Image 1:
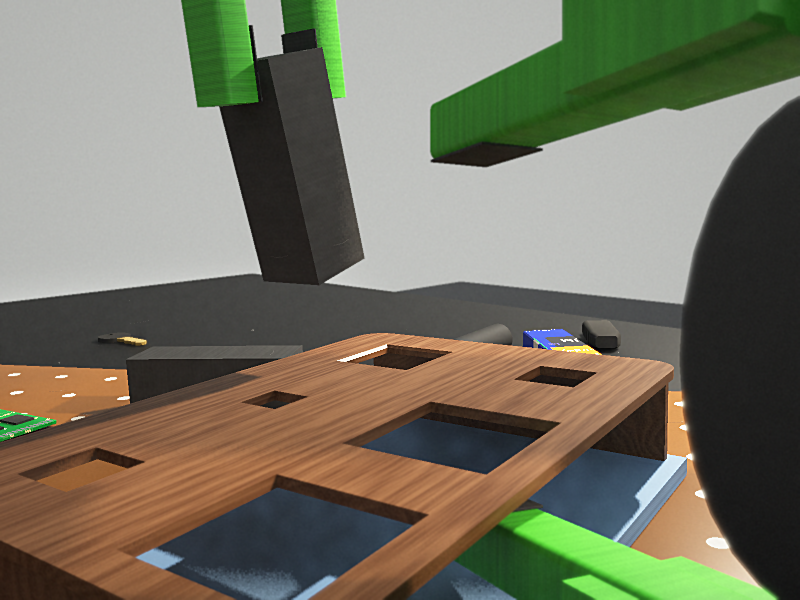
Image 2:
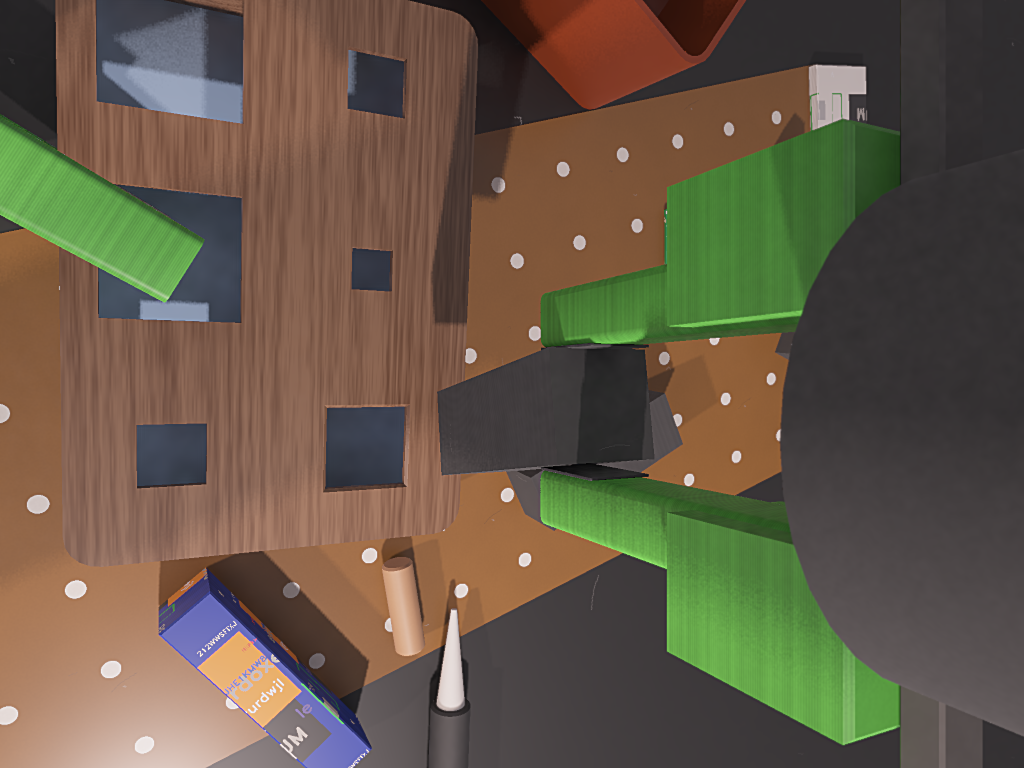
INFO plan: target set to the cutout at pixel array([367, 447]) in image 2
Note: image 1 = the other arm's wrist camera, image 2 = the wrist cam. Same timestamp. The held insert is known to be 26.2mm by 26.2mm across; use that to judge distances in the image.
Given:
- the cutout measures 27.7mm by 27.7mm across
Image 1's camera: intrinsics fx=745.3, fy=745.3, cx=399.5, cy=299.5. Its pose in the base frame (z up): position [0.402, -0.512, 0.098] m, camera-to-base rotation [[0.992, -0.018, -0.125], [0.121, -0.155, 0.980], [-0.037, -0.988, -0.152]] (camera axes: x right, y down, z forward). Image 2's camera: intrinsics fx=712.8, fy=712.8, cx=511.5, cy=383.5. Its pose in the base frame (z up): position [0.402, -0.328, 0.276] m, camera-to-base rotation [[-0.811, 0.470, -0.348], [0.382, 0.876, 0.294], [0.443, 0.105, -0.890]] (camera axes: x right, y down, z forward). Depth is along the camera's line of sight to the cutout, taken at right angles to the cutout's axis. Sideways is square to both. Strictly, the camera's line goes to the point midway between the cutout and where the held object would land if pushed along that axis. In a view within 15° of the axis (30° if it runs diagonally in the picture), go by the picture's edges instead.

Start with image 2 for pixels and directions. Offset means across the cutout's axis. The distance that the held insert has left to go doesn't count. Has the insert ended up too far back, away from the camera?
Yes
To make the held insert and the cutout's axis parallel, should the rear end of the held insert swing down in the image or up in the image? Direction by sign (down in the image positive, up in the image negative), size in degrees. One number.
12.4
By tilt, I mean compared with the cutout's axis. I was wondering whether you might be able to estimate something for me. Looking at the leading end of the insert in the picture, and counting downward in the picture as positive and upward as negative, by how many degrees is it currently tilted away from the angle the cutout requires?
+12.4°
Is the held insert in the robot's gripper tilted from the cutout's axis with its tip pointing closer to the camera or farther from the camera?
Farther
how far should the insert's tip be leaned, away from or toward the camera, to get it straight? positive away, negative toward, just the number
-7.4°
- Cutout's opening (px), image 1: (395, 356)
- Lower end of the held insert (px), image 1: (314, 269)
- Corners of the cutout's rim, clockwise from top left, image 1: (340, 360), (387, 345), (449, 352), (405, 369)
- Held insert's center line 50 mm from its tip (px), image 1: (282, 130)
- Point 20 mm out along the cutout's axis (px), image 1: (393, 300)
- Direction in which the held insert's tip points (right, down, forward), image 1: [0.17, 0.92, 0.35]
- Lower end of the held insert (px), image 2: (477, 431)
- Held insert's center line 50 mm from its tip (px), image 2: (553, 415)
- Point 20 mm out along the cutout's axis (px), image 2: (383, 459)
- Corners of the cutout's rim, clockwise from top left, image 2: (327, 408), (407, 406), (404, 484), (325, 489)
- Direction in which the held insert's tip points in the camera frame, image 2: [-0.43, 0.15, 0.89]
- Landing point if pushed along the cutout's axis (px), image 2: (443, 417)
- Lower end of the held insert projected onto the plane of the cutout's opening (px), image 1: (319, 354)
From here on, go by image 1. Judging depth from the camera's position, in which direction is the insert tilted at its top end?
Toward the camera's position
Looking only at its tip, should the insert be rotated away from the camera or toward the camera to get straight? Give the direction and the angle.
Toward the camera, 11.6°
